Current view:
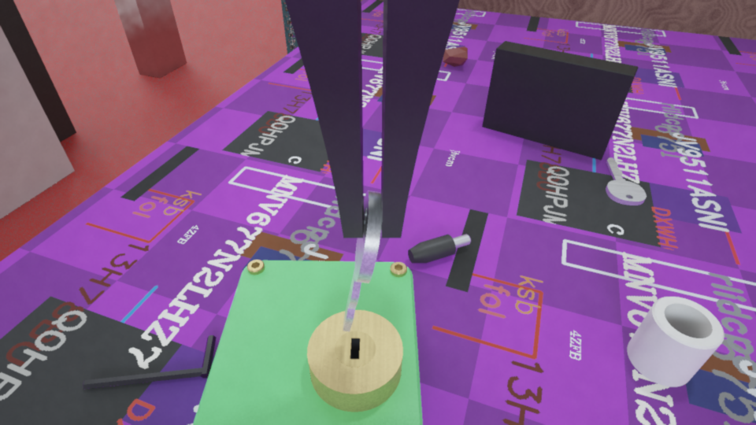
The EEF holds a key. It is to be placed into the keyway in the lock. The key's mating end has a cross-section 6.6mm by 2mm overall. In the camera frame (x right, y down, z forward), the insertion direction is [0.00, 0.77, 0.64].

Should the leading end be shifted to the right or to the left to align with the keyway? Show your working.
Leading end at (346, 328), keyway at (355, 348)
Gap along the axis ≈ 9.2 mm
Pushed straight in, it lands at (347, 346)
Its miss has a component of 7.7 px to the left
Scale that way ≈ 3.27 px/mm
Offset = 7.7 / 3.27 = 2.4 mm
Answer: right
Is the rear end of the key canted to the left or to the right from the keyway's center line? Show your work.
Leading end at (346, 328)
30 mm back along its center line: (362, 257)
If it were straight, that would be at (342, 256)
The difference has a component of 20.5 px to the right
At about 3.99 px/mm, that's 20.5 / 3.99 = 5.1 mm
Its rear end leans asin(5.1 / 30) = 10° that way, so its leading end points to the left
Answer: right
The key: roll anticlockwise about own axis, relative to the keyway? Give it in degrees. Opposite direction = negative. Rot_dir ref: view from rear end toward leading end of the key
1
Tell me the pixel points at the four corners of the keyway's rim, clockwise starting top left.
(351, 338), (360, 338), (359, 359), (350, 359)
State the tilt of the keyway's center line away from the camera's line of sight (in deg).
33°
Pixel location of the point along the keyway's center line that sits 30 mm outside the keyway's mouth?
(352, 283)
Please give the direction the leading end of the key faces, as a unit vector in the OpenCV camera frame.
[-0.17, 0.76, 0.62]
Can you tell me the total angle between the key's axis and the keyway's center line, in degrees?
10°
